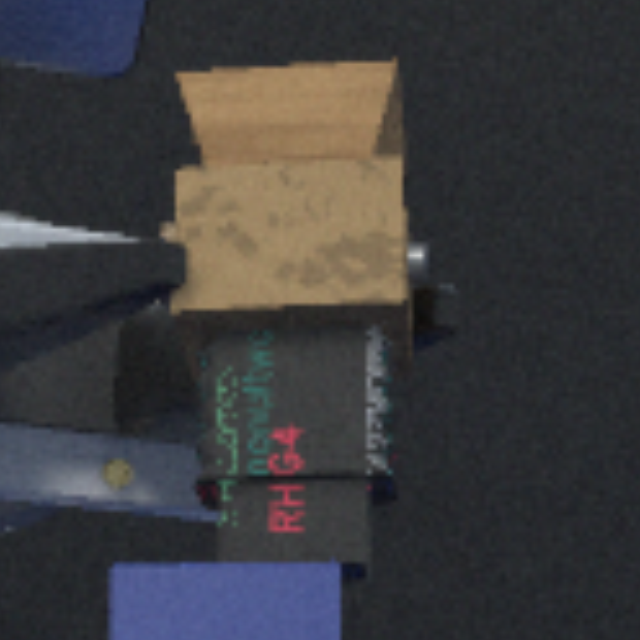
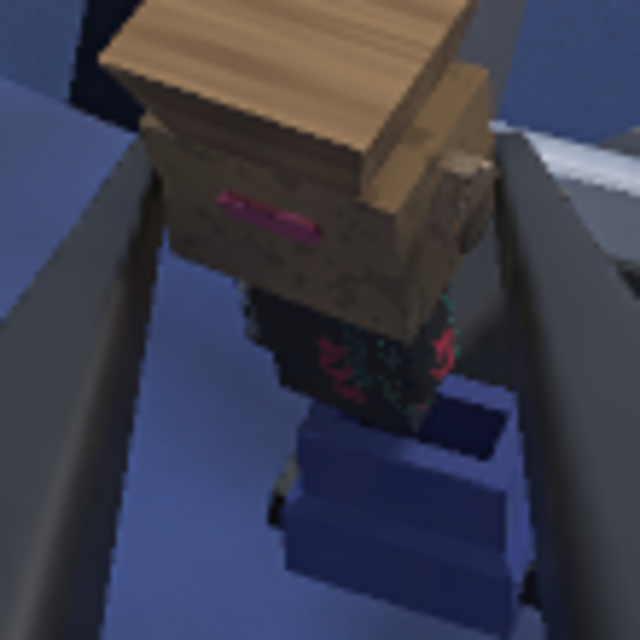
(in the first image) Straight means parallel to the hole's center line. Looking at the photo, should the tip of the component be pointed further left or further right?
It should be pointed further right.

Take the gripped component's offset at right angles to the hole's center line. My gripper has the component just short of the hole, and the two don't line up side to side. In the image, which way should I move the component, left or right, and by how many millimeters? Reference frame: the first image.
Left, 6.4 mm

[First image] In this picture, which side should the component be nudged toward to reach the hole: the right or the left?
It should be nudged toward the left.

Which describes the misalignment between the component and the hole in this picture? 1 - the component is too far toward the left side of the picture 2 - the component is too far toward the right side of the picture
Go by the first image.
2

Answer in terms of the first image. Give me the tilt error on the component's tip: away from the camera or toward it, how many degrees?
Toward the camera, 6°

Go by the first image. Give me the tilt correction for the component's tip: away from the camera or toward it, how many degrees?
Away from the camera, 6°
